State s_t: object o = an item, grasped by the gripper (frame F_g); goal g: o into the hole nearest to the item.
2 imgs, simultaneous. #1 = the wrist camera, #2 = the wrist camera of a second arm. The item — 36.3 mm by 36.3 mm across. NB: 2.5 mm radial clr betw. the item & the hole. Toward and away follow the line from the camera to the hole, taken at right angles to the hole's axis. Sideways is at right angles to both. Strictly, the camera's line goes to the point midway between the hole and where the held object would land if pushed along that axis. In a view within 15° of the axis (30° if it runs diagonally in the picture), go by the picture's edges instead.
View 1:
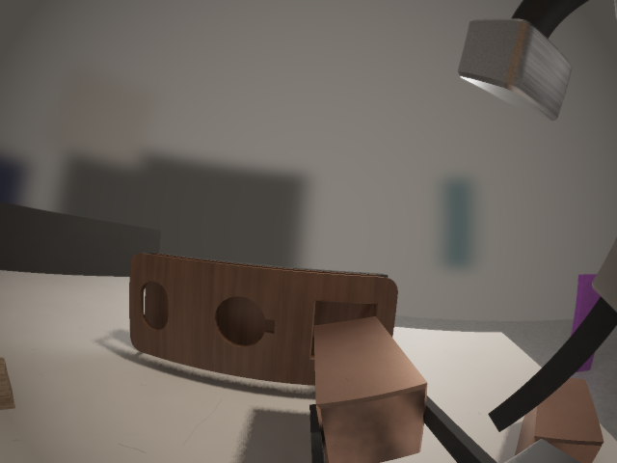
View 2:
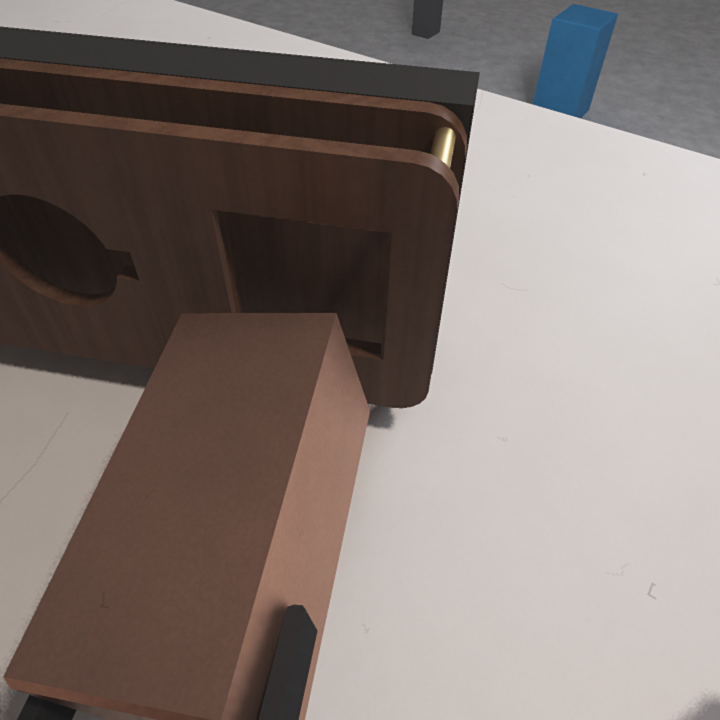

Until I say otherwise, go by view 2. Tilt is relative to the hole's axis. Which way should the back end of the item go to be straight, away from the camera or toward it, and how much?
Toward the camera, 5 degrees.
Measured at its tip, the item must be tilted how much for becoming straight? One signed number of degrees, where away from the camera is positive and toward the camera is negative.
+5°
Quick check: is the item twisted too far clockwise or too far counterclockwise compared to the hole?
counterclockwise
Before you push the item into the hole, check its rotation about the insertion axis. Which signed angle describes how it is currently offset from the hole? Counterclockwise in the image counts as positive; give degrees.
+12°
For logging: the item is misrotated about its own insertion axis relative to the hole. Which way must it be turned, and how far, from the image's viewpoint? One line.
clockwise 12 degrees
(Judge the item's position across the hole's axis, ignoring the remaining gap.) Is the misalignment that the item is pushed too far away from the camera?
Yes
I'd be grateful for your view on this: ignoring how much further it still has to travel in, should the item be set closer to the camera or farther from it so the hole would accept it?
closer
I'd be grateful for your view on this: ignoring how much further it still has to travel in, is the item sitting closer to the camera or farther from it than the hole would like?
farther
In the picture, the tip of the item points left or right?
left
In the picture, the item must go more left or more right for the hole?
More left
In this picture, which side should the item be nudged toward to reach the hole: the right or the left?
It should be nudged toward the left.
